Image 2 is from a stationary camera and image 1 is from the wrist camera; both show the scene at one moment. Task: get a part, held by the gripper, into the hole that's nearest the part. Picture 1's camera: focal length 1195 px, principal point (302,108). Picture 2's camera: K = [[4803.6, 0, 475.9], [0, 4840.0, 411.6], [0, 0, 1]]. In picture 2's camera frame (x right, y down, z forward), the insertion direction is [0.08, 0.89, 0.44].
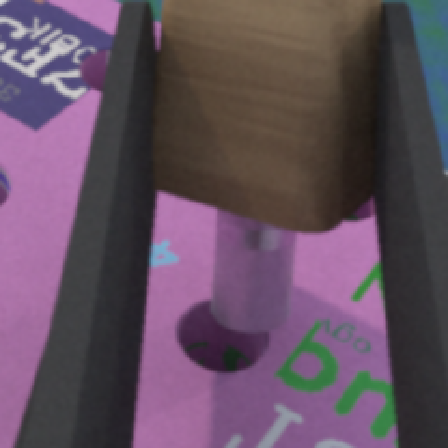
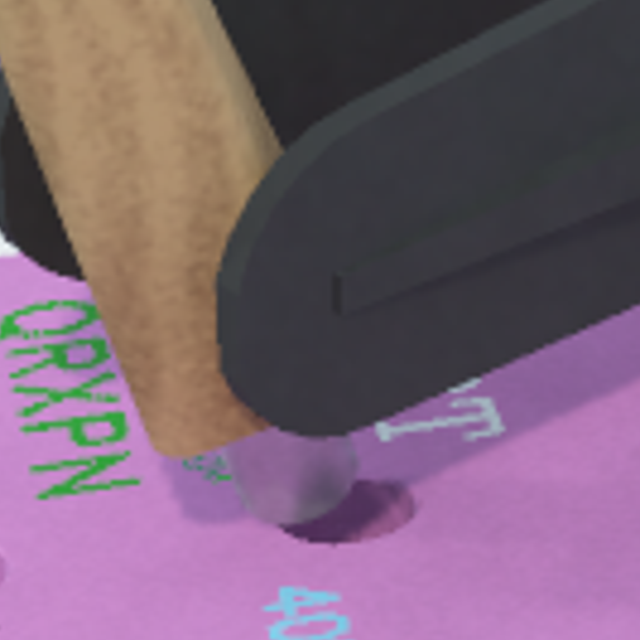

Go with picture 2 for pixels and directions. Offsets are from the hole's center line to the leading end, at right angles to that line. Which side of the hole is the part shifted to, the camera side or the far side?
The far side, 1.1 mm.
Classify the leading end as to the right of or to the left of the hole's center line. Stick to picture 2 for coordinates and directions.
left
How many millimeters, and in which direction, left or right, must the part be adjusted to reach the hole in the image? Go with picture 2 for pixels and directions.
3.0 mm, right
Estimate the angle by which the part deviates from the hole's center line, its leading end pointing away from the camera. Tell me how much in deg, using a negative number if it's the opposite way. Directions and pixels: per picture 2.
16
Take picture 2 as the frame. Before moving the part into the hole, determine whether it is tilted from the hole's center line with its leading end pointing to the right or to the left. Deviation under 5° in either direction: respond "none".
right
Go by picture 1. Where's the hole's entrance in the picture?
(222,334)
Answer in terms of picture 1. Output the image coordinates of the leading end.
(250,313)
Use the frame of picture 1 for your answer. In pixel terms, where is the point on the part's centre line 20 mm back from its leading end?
(262,143)
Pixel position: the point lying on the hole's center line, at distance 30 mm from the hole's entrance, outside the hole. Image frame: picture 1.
(268,130)
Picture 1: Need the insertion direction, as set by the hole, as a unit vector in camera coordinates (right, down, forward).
[-0.18, 0.75, 0.63]
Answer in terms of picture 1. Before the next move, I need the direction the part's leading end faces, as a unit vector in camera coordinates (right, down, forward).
[-0.08, 0.94, 0.34]
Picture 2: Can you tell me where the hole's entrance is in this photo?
(347,509)
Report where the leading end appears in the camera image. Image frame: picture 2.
(300,481)
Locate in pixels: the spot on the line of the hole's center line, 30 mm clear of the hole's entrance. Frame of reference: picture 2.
(305,111)
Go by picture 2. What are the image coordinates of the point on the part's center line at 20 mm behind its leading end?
(211,276)
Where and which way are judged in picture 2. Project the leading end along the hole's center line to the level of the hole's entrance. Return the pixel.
(303,506)
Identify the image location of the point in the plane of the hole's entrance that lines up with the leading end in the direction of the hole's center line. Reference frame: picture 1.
(247,324)
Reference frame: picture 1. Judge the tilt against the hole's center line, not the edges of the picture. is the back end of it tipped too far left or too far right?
left
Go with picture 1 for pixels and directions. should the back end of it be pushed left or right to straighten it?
right
